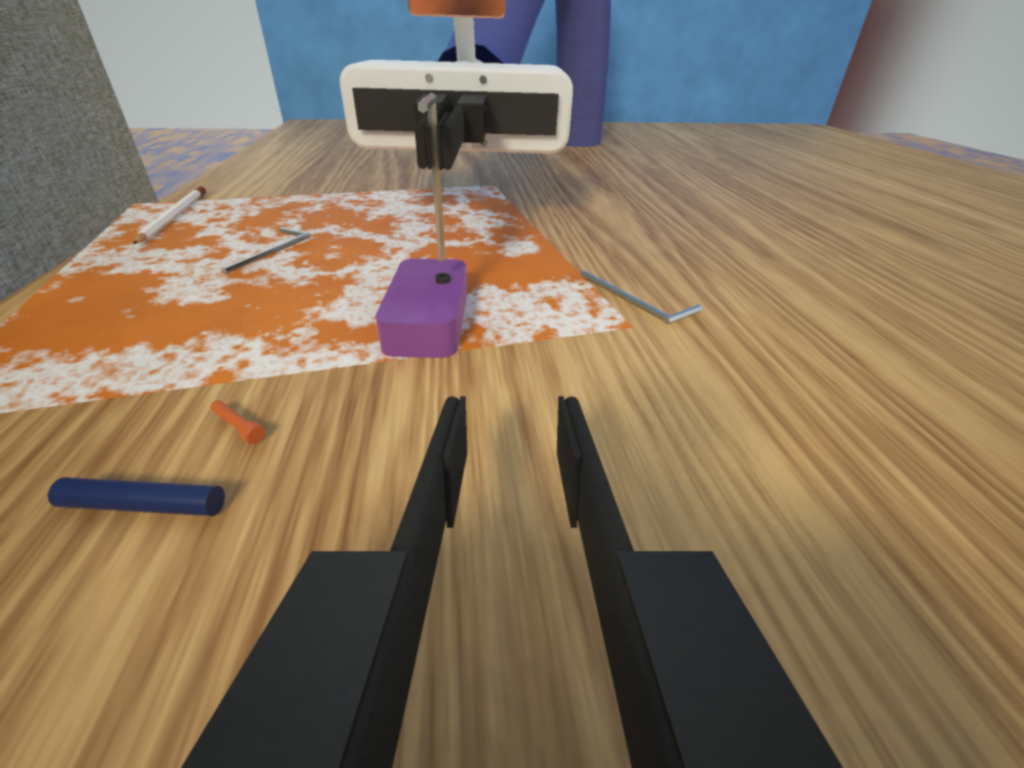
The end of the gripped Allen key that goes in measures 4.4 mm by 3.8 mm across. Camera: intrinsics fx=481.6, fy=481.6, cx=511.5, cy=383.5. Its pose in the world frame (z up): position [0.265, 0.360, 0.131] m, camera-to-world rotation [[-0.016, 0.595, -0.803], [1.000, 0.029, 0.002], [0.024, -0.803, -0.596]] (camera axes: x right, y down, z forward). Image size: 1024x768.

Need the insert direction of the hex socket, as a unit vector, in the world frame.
[0.00, 0.00, -1.00]
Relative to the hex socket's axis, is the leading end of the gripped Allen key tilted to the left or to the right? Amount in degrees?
0 degrees
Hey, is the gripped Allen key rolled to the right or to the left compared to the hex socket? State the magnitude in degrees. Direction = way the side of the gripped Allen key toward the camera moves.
Hard to tell from this view: probably between 26 degrees left and 30 degrees right. A closer look or another angle would help.
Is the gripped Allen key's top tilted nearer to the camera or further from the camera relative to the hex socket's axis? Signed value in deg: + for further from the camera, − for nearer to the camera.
0
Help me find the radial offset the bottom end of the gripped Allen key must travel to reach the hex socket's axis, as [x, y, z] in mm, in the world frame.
[-0.1, -0.1, 0.0]
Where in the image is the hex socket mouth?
(442, 275)
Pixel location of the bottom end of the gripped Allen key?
(441, 259)
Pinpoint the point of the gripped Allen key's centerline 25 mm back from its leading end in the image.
(438, 211)
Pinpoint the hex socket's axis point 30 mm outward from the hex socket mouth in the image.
(439, 219)
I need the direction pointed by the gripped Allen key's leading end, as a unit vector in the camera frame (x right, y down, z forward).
[-0.03, 0.80, 0.60]
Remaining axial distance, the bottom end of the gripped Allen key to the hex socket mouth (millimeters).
9.0 mm
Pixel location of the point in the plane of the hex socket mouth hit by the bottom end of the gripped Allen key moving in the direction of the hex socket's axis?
(442, 275)
